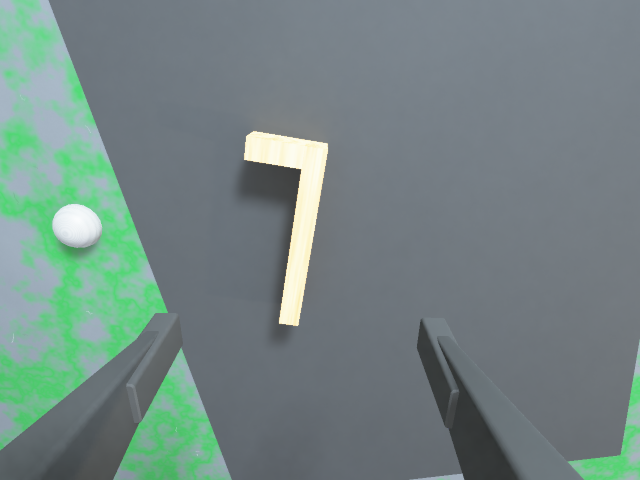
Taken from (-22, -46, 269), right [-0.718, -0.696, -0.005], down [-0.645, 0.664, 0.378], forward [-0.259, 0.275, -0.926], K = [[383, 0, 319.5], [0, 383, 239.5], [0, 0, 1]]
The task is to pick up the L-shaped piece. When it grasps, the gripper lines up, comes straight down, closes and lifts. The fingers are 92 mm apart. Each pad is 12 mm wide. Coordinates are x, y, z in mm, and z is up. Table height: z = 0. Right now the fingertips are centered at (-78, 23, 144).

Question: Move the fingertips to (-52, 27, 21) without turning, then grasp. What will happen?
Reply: It's held firmly, and lifts cleanly.

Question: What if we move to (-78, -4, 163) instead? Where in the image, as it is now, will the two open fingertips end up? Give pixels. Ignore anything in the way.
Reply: (212, 312) and (497, 317)

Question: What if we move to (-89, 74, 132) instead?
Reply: (144, 392) and (343, 396)

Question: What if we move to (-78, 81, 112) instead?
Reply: (135, 359) and (316, 363)

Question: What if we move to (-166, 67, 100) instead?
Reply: (284, 417) and (441, 420)

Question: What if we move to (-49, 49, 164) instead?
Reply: (48, 360) and (318, 364)

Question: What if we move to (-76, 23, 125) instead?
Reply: (192, 300) and (404, 304)

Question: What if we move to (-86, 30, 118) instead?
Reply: (207, 315) and (405, 318)

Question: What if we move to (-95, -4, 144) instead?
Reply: (262, 311) and (504, 316)
